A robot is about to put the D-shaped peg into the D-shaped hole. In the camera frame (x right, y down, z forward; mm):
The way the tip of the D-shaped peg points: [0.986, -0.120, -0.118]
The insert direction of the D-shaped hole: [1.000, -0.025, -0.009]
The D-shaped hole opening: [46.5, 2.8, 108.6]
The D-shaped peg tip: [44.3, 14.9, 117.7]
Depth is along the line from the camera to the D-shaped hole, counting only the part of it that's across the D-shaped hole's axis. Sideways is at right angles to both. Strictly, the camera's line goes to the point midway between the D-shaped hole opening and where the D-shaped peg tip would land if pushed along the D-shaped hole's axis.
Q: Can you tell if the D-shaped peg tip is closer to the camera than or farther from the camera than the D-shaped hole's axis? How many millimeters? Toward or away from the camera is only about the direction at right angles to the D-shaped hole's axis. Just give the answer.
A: Farther, 10.1 mm
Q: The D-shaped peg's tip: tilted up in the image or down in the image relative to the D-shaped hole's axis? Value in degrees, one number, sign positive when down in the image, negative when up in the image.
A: -5
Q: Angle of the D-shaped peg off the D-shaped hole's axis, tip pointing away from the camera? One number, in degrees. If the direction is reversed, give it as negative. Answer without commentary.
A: -7
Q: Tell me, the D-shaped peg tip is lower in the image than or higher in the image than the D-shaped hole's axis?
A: Lower
